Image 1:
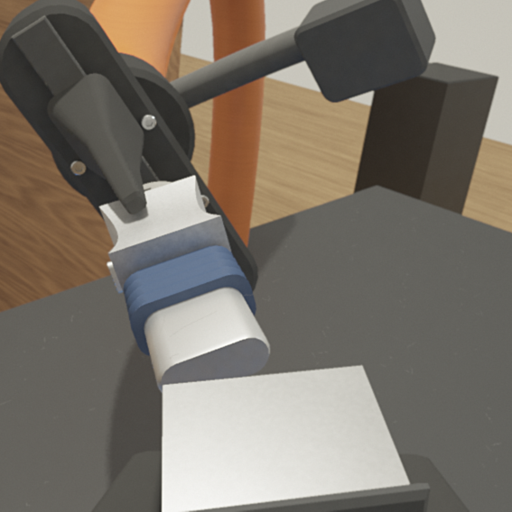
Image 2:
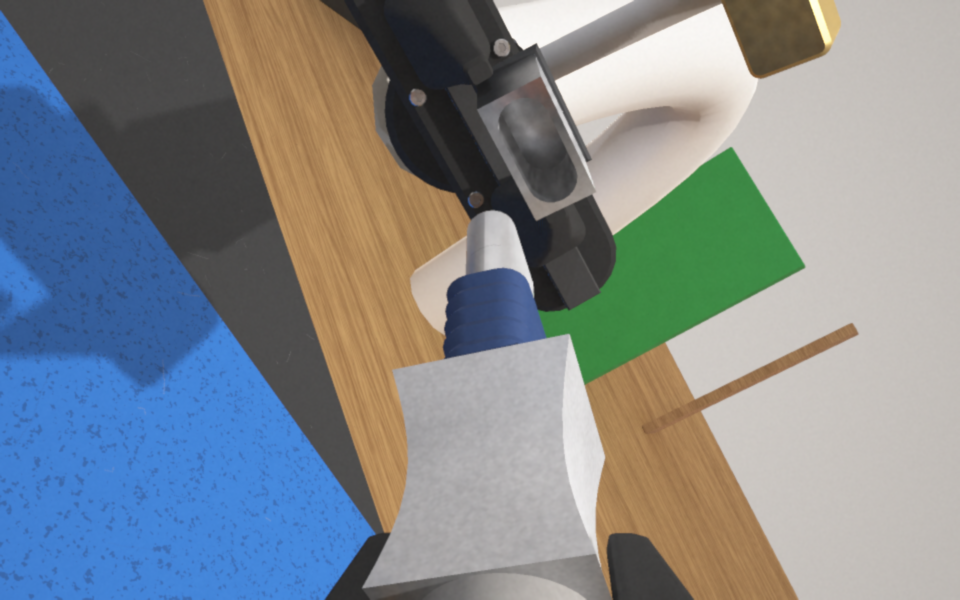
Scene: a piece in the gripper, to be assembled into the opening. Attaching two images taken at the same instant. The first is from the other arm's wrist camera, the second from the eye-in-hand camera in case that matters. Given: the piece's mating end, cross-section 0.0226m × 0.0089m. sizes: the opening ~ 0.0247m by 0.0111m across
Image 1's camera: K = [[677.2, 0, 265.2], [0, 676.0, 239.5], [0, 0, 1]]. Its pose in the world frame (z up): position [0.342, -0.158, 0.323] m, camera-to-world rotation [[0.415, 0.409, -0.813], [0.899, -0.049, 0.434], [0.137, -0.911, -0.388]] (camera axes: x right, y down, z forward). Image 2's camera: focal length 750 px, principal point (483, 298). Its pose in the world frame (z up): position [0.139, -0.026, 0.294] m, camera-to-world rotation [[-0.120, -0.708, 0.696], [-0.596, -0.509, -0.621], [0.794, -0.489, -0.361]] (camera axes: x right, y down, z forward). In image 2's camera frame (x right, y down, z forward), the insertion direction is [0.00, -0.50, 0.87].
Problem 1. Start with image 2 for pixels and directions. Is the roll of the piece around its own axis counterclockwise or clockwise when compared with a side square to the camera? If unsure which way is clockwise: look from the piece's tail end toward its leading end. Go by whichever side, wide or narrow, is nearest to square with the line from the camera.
Counterclockwise
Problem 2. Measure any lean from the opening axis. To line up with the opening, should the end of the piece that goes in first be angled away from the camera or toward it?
away
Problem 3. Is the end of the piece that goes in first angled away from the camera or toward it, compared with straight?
toward
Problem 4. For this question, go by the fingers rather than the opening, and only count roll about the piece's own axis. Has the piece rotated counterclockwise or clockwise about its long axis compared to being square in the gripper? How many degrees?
16 degrees counterclockwise
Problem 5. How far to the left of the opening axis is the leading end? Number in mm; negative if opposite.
10
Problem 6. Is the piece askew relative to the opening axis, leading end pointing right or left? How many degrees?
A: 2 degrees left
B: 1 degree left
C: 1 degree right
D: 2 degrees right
D
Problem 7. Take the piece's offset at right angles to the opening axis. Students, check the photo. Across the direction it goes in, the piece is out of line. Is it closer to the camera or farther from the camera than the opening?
Farther
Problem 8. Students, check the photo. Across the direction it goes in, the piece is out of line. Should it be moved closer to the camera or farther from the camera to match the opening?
Closer
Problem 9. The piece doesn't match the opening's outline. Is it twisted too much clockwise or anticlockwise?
clockwise
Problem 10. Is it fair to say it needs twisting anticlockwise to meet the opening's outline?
Yes
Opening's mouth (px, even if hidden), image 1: (265, 414)
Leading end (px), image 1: (215, 368)
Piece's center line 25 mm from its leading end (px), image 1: (191, 308)
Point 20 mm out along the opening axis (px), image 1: (250, 334)
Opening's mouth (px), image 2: (538, 152)
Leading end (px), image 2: (501, 256)
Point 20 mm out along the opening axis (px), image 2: (545, 186)
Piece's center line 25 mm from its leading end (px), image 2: (503, 348)
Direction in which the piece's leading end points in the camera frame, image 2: [0.01, -0.64, 0.77]
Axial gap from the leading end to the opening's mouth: 27 mm
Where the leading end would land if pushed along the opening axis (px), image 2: (498, 201)
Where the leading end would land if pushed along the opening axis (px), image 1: (227, 481)
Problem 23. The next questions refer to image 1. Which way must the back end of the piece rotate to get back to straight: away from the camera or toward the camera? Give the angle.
Toward the camera, 5°
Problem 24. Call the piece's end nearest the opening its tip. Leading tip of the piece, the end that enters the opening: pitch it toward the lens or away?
Away
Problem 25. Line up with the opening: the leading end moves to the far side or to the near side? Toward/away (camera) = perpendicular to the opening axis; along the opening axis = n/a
Near side
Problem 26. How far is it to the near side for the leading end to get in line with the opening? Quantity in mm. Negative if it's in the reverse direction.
12
